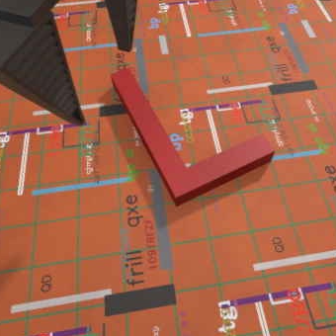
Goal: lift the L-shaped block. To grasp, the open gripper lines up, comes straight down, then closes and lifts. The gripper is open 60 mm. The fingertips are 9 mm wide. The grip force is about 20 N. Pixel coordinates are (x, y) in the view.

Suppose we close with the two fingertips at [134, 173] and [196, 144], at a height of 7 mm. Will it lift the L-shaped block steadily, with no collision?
Yes
